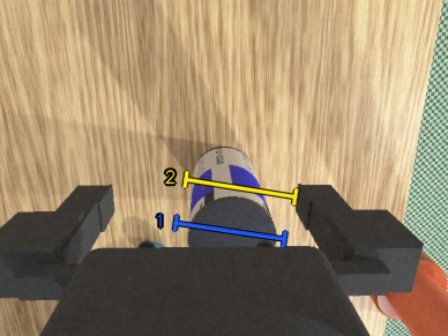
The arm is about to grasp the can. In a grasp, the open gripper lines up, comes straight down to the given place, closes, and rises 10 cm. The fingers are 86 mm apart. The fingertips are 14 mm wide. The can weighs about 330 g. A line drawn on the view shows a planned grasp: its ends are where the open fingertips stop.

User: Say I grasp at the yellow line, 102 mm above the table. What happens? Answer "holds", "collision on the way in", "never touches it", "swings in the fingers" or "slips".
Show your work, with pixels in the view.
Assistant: Open fingertips: (185, 179) and (295, 196)
Way in: clear.
The fingers overlap it by 20 mm from their tips.
They meet a corner or a slope.
That's too steep for friction to hold.
Answer: slips
